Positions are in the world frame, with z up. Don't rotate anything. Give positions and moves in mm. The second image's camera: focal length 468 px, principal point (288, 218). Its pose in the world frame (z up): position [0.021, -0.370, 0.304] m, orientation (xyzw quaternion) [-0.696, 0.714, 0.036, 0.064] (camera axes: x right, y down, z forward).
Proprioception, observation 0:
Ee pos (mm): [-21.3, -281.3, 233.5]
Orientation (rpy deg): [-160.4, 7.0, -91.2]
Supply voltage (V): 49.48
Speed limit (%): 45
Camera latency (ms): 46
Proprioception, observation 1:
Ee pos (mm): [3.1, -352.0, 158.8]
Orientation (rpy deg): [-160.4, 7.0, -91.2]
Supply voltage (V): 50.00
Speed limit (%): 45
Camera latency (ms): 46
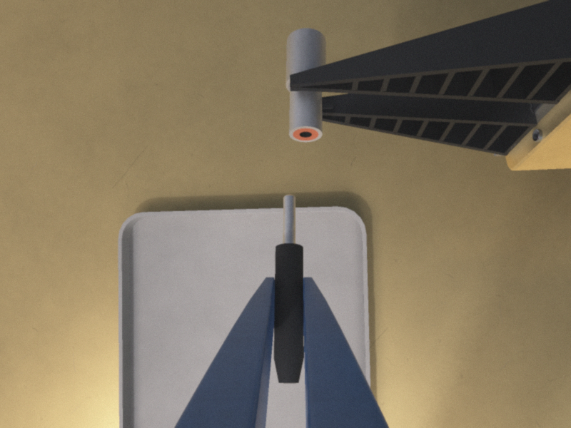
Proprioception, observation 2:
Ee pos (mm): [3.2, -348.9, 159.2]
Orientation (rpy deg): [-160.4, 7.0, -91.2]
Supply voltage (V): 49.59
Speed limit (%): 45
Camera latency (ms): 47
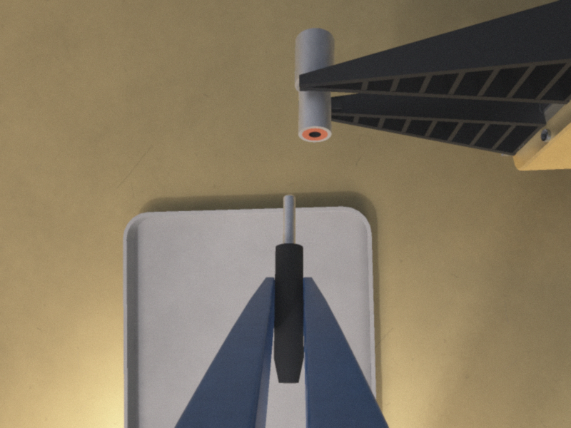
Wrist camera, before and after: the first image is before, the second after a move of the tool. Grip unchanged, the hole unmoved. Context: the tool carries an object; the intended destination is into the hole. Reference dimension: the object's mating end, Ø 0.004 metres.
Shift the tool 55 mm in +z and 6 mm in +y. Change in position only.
[0.0, 6.0, 55.0]
